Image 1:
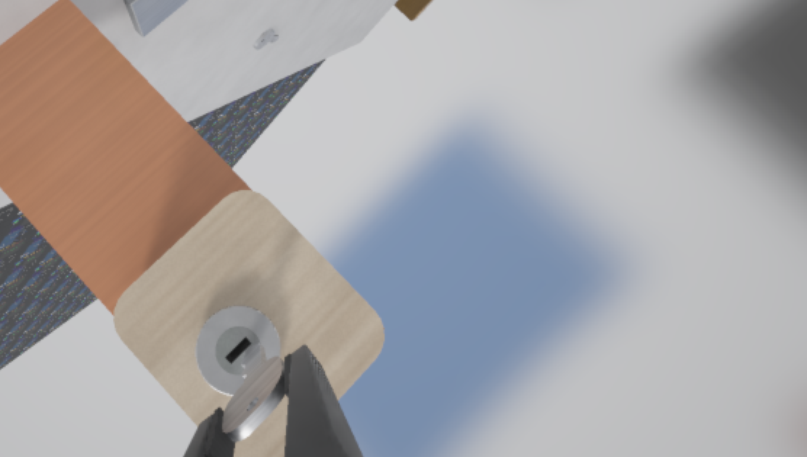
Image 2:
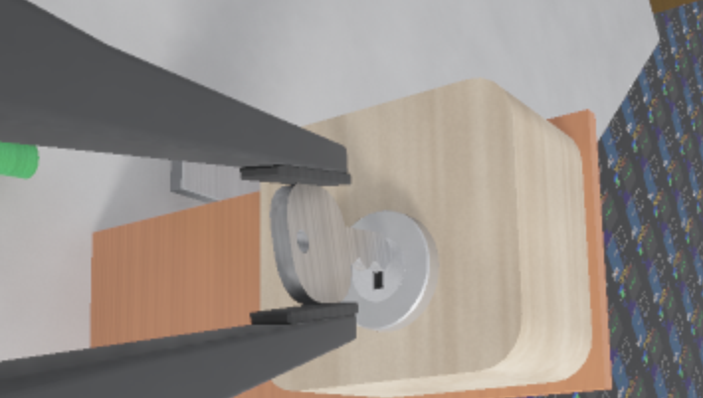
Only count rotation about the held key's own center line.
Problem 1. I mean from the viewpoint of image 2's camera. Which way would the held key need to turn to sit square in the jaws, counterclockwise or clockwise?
clockwise
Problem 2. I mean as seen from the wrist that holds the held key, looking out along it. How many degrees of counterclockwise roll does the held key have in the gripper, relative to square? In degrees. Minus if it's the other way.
+7
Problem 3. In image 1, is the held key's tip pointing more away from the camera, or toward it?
away
